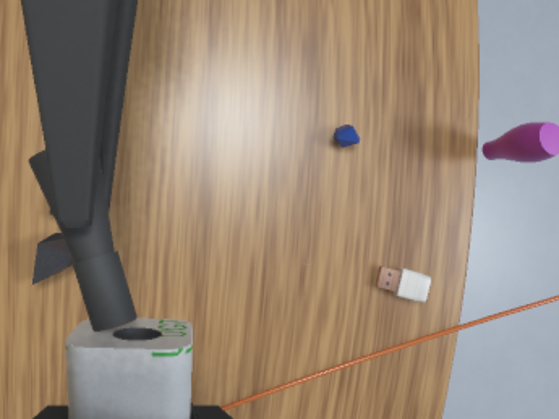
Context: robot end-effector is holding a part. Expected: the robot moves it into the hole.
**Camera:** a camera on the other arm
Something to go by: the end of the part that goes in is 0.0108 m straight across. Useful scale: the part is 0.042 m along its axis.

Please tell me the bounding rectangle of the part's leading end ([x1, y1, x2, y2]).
[94, 318, 136, 331]

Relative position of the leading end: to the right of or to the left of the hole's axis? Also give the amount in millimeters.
left, 5 mm

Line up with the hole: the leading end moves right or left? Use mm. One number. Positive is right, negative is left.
5

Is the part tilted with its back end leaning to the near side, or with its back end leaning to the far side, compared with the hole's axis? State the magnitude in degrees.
far side, 7°

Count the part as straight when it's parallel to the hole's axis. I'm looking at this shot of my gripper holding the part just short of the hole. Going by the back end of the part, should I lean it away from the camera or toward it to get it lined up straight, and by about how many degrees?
Toward the camera, 7°

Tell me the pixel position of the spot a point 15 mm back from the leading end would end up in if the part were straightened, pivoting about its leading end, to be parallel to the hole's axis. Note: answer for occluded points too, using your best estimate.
(114, 260)

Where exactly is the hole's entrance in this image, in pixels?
(137, 333)

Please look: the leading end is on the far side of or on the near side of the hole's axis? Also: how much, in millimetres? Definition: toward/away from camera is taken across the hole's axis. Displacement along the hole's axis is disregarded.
far side, 1 mm

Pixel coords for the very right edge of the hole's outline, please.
(161, 333)

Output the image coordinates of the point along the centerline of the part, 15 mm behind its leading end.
(96, 263)

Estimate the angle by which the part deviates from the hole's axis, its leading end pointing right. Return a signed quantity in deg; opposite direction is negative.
16

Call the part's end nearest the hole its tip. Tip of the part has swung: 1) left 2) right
2

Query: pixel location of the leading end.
(115, 324)

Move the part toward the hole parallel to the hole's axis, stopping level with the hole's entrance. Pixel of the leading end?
(115, 333)

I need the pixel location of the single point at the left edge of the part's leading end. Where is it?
(94, 331)

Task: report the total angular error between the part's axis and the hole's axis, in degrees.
17°

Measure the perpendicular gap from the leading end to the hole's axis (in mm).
5 mm
